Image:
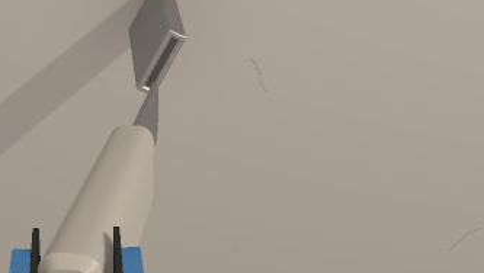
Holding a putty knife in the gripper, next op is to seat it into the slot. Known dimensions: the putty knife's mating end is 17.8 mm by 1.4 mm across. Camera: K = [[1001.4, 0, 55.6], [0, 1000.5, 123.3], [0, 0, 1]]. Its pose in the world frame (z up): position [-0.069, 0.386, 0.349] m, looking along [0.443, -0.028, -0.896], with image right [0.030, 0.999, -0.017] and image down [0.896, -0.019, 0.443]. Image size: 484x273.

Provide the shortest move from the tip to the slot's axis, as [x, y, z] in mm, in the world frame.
[-5.6, 2.6, 0.0]
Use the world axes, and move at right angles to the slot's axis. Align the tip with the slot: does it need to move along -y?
no
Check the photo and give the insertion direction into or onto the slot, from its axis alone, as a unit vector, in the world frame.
[0.00, 0.00, -1.00]
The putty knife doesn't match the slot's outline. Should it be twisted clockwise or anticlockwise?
clockwise
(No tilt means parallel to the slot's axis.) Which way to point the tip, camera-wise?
Toward the camera.
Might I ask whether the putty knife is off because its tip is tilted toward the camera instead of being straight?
No
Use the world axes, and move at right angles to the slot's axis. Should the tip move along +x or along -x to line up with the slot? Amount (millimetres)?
5.6 mm -x
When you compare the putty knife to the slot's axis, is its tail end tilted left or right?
left
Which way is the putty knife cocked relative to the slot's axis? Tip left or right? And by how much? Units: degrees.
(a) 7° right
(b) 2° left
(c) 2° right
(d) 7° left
a
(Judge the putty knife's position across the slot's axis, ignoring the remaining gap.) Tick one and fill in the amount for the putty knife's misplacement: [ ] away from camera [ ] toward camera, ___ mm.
Away from camera, 5.0 mm
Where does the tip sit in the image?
(157, 105)
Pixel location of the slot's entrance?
(161, 63)
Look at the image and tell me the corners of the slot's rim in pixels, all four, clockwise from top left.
(171, 37), (178, 40), (150, 89), (144, 86)
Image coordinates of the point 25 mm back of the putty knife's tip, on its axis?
(149, 125)
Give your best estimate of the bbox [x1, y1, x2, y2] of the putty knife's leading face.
[156, 91, 158, 119]
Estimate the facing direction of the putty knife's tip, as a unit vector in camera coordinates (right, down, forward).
[0.19, -0.24, 0.95]
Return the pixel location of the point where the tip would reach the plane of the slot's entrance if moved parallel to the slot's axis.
(152, 80)
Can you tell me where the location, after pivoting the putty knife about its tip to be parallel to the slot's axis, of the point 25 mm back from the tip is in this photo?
(163, 143)
